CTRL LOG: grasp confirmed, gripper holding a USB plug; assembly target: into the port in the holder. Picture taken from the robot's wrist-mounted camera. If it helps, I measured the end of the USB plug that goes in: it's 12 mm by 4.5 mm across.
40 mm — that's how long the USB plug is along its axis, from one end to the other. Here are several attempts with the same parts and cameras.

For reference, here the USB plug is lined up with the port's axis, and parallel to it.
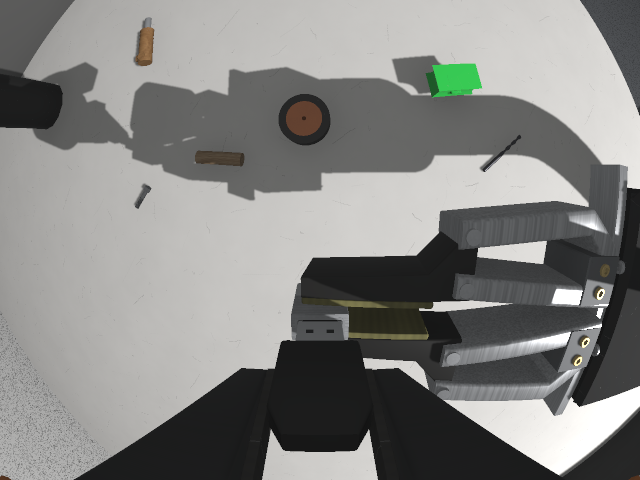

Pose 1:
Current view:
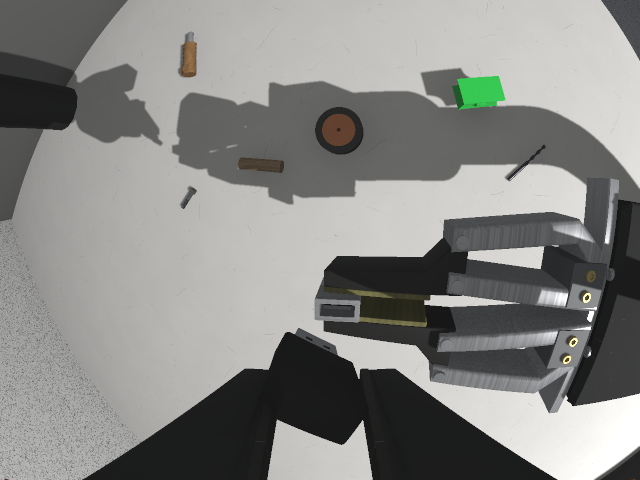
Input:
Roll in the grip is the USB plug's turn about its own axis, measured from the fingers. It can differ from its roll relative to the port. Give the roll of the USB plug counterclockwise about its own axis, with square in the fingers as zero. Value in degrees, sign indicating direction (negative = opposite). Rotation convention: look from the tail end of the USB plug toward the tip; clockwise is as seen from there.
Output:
-28
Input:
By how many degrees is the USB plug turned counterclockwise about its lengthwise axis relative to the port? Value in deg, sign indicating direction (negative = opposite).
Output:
-27
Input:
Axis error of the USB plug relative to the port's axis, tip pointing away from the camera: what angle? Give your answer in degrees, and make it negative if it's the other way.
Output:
+15
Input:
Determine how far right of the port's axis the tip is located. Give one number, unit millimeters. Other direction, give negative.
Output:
-4.6
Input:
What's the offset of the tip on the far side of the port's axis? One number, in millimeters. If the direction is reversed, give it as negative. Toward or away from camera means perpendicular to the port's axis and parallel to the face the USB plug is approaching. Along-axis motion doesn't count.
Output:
+1.1
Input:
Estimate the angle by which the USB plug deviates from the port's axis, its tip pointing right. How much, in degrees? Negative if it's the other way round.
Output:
-7
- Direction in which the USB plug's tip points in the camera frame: [-0.03, 0.02, 1.00]

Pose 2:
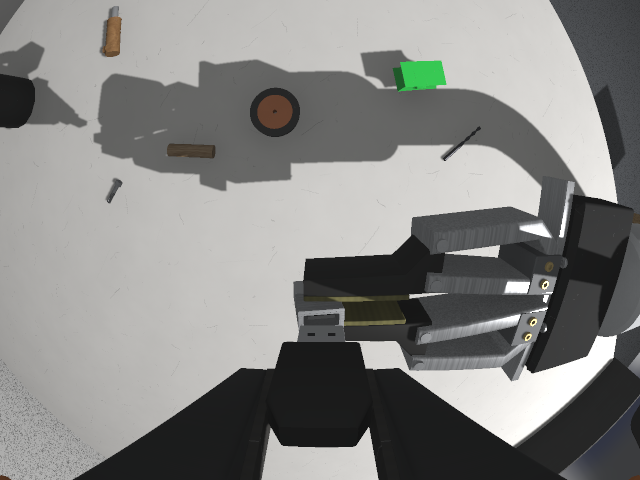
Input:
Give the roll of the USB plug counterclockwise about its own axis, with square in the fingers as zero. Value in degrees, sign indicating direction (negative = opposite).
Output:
0
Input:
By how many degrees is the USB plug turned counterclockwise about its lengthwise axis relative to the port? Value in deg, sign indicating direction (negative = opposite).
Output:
0
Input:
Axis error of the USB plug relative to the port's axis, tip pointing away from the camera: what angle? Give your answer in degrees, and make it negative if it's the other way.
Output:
+11
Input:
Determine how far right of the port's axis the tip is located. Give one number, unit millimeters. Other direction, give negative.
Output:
-1.0
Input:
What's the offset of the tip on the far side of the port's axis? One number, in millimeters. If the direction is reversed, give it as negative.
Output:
-7.8
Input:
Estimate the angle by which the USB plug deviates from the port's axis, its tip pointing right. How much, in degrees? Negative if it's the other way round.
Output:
+7
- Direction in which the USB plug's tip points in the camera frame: [0.02, -0.14, 0.99]

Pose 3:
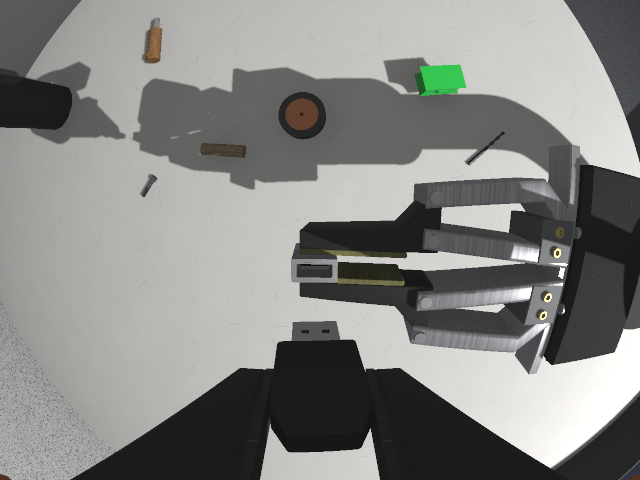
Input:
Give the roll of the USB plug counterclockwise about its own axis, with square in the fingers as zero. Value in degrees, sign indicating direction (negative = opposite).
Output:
0
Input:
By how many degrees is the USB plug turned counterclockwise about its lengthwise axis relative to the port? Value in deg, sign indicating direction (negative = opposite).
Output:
+1
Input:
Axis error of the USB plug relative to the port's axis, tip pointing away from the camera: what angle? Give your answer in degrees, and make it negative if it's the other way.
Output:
0
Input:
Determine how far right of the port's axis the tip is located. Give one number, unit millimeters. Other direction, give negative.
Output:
+0.3
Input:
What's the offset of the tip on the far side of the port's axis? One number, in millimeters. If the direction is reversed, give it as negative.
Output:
+8.8
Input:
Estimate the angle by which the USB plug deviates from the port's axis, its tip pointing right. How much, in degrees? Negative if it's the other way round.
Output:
-2
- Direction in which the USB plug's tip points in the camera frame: [-0.06, -0.21, 0.98]

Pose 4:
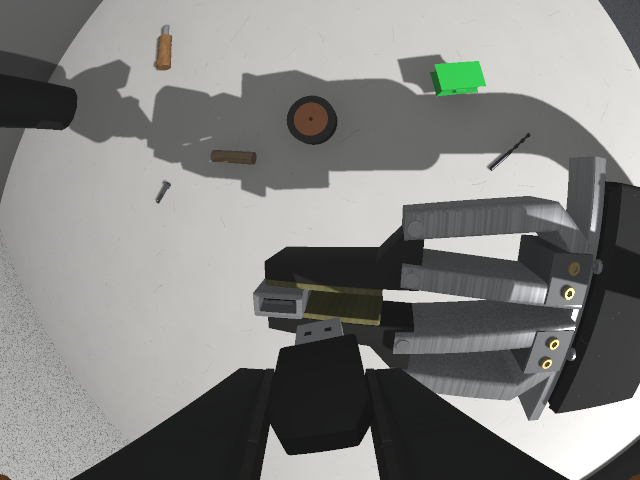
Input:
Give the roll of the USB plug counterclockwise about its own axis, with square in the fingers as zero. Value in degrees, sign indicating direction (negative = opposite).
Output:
+14
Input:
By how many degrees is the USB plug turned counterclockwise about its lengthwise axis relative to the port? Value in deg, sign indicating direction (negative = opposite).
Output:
+14
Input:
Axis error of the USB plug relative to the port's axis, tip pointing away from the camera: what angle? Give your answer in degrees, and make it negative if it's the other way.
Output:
+2
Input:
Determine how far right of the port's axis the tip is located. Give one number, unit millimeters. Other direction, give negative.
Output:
+14.1
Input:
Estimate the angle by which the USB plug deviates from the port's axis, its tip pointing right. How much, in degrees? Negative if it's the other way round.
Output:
-5
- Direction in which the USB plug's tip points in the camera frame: [0.00, -0.21, 0.98]
